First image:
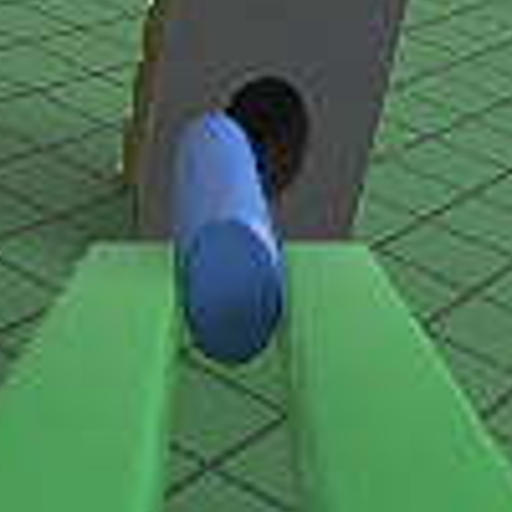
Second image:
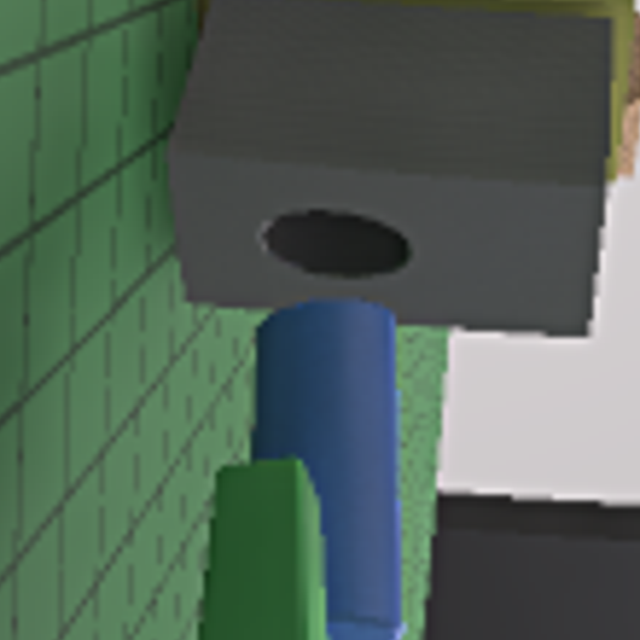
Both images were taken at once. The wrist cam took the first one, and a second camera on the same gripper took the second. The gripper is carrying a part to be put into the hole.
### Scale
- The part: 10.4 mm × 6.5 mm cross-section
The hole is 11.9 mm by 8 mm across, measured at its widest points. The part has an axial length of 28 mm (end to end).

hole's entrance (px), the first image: [260, 142]

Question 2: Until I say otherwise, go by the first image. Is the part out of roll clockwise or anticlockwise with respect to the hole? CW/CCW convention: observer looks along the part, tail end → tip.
anticlockwise

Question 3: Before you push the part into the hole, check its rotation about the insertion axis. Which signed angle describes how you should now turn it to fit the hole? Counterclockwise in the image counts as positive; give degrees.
-11°
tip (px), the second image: [325, 322]
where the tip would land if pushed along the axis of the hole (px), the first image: [211, 122]

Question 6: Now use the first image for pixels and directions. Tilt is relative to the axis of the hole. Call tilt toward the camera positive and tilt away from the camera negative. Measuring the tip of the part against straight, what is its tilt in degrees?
-8°
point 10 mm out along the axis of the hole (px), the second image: [316, 341]
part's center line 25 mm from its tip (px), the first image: [230, 279]
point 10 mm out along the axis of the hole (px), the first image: [266, 189]

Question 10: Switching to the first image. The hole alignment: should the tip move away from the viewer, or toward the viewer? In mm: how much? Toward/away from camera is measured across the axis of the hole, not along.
away, 2.2 mm

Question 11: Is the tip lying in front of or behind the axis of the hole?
in front
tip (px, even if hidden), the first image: [213, 176]
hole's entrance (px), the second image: [335, 245]
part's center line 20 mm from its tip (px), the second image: [323, 548]
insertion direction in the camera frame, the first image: [-0.01, -0.36, 0.93]
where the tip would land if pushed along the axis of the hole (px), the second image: [347, 209]

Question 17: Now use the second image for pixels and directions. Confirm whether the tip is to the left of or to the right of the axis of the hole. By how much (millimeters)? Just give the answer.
right, 0.4 mm
